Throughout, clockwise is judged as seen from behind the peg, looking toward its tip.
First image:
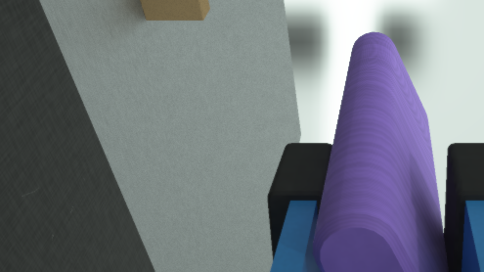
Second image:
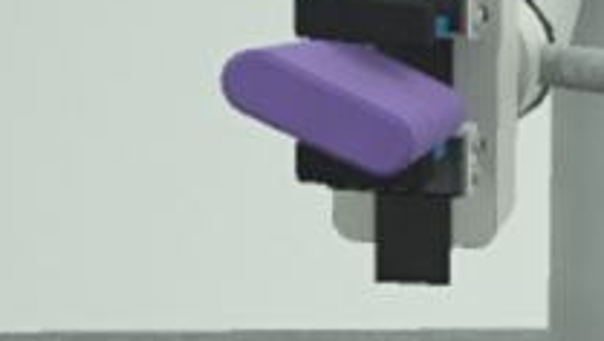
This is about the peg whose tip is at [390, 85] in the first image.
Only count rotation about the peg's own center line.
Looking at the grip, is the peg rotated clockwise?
No
